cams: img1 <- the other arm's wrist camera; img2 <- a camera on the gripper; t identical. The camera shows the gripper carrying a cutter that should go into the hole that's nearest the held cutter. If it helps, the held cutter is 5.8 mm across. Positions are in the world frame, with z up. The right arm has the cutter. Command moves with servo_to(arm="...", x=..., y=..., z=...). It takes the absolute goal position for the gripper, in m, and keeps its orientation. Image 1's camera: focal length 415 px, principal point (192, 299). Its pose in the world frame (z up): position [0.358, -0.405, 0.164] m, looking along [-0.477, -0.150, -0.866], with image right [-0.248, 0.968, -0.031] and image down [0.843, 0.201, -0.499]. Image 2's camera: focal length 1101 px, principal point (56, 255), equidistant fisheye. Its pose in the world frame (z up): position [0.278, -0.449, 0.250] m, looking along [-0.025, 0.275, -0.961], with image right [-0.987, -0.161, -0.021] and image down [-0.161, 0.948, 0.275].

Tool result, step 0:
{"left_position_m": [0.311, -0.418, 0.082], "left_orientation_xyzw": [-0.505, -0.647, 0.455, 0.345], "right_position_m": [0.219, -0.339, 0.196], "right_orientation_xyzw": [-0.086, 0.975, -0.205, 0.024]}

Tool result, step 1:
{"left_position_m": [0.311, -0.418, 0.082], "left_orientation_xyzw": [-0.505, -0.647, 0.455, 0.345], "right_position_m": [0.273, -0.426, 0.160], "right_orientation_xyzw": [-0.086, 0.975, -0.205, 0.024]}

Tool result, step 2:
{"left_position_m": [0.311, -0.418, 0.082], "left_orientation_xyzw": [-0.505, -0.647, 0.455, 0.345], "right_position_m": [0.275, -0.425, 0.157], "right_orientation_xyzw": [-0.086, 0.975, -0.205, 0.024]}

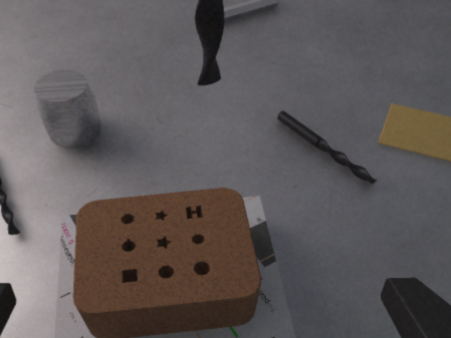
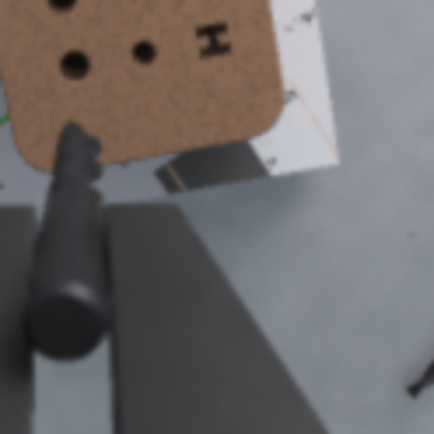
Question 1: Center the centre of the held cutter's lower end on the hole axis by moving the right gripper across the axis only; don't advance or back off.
servo_to(arm="right", x=0.276, y=-0.427, z=0.157)
